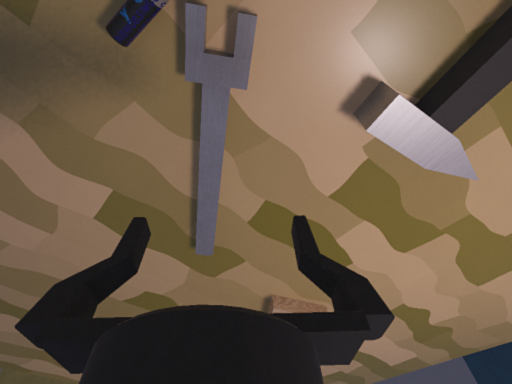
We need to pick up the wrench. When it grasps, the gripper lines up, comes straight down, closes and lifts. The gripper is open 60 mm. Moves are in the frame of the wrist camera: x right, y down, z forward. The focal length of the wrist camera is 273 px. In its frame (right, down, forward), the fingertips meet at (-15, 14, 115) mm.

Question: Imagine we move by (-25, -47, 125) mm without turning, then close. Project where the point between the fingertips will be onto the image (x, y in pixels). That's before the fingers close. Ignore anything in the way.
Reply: (210, 155)

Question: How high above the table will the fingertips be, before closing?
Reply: 5 mm

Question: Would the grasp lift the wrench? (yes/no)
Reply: yes
